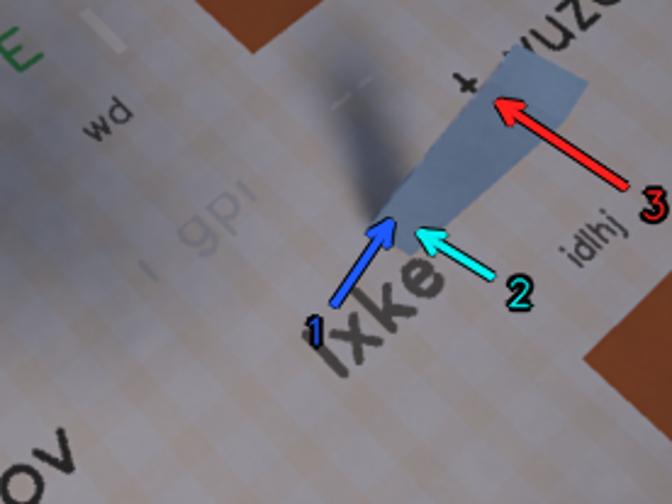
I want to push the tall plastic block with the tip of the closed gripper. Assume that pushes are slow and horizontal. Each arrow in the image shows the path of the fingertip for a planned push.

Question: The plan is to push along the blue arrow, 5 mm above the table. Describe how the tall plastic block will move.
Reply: It slides, and turns clockwise by about 30° (seen from above).

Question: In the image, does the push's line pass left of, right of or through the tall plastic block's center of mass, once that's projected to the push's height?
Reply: Left of it

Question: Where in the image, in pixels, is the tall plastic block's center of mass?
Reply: (452, 172)

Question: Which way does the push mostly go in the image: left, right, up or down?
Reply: up
